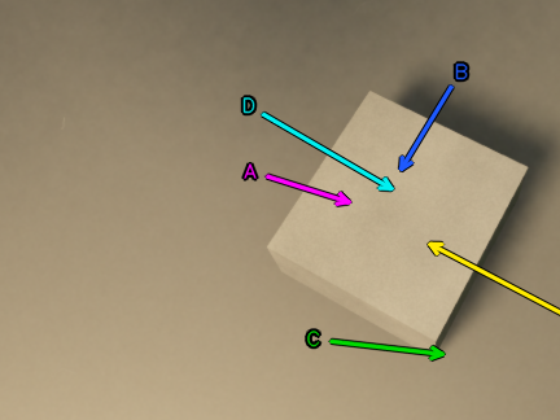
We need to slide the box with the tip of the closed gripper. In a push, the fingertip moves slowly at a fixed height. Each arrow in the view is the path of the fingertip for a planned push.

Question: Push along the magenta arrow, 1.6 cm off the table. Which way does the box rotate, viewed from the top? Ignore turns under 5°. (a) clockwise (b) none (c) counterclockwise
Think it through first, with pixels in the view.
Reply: The push goes from (267, 176) to (348, 201).
In the view, it goes mostly right.
The center of mass is at (401, 221).
The push's line passes through the center of mass.
Pushing right, through the center of mass, slides it with almost no turn.
Answer: b
